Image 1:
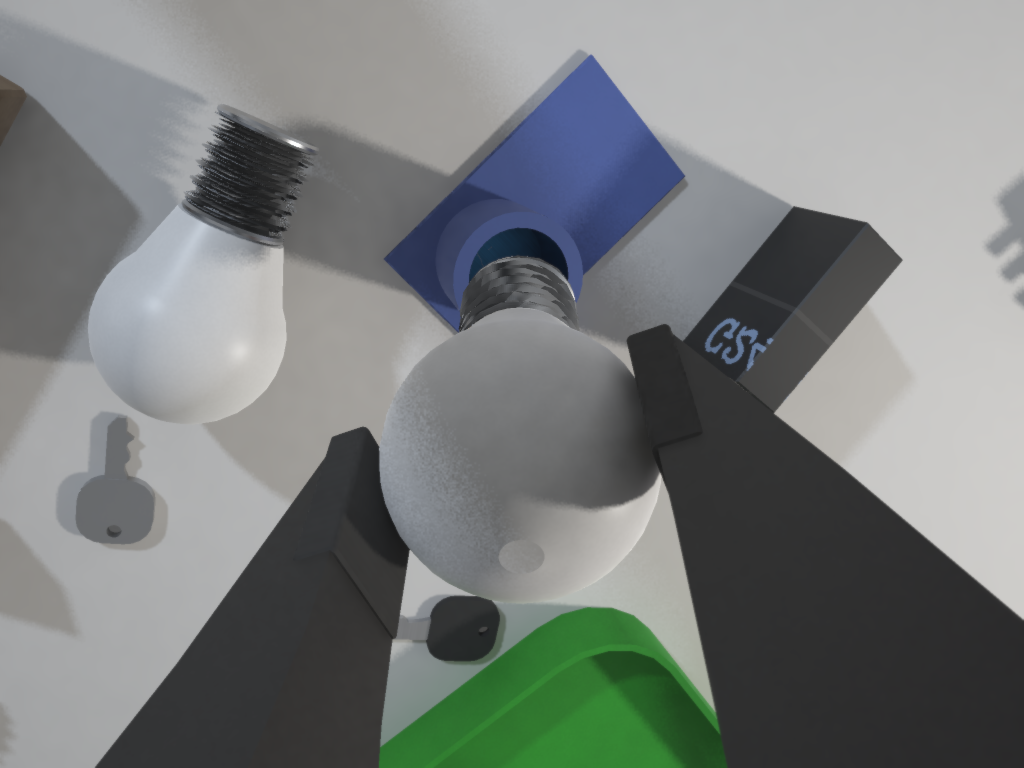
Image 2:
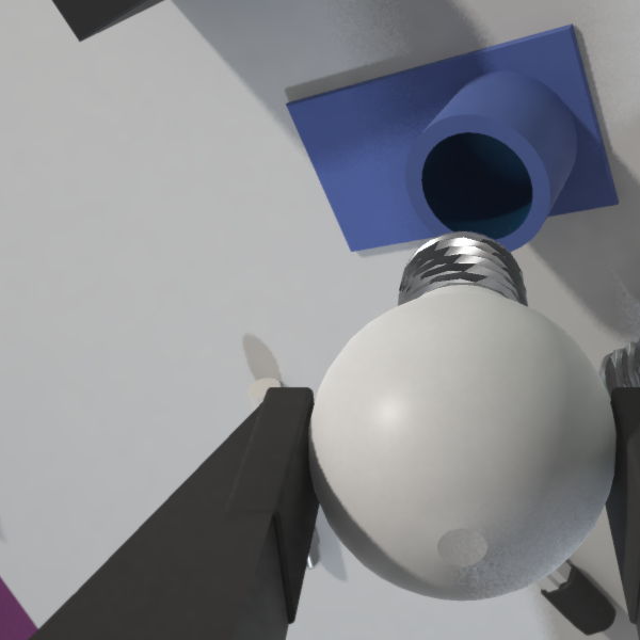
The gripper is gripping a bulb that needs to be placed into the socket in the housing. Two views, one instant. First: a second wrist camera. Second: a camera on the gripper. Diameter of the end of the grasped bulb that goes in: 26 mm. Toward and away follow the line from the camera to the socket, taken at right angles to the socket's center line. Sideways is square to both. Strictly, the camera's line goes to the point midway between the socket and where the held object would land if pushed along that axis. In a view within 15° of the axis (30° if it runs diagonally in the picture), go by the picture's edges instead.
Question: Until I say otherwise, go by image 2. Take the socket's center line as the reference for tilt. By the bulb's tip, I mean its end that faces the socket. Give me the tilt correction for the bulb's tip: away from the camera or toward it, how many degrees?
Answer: Toward the camera, 15°
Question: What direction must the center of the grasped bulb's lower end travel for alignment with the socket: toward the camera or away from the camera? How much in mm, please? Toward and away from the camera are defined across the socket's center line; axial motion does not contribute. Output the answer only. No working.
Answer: toward, 0.4 mm
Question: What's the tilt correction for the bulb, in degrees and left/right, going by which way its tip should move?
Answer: 12° right
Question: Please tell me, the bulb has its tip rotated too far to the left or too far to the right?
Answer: Too far to the left.
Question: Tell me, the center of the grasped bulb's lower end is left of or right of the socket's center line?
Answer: right
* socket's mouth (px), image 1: (519, 279)
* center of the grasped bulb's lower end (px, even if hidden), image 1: (519, 307)
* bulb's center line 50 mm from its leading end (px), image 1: (520, 440)
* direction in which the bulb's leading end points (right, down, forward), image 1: [0.00, -0.53, 0.85]
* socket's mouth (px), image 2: (476, 188)
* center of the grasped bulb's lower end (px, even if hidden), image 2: (462, 287)
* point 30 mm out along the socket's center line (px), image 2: (433, 251)
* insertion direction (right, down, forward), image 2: [0.31, -0.60, 0.74]
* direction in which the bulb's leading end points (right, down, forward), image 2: [0.00, -0.53, 0.85]
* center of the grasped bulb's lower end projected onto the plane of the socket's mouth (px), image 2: (508, 211)
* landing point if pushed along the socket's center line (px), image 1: (485, 276)
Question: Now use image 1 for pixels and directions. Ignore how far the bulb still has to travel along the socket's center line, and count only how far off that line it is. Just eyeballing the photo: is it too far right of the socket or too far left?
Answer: It's too far left.
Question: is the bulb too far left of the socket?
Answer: yes
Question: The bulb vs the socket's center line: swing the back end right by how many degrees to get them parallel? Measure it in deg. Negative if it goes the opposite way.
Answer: 14
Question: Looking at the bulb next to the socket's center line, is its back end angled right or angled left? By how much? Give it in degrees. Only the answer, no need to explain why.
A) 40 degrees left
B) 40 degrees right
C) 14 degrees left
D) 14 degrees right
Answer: C
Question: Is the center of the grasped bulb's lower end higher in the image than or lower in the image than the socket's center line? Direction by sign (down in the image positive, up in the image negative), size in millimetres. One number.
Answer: -1.3
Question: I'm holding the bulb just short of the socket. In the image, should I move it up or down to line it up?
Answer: down
